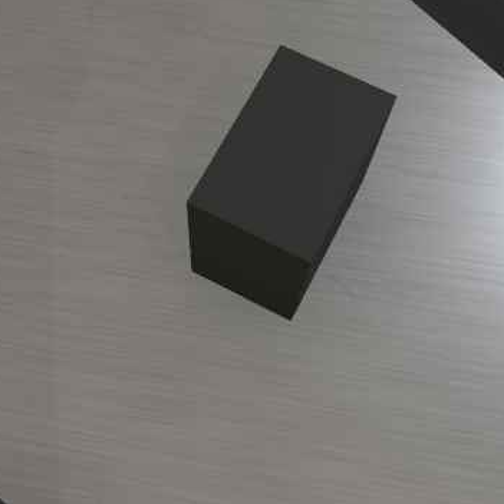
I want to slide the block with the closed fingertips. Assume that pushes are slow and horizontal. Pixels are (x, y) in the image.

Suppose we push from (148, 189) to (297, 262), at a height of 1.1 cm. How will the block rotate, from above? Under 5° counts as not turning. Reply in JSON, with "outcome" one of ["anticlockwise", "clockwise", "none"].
{"outcome": "anticlockwise"}
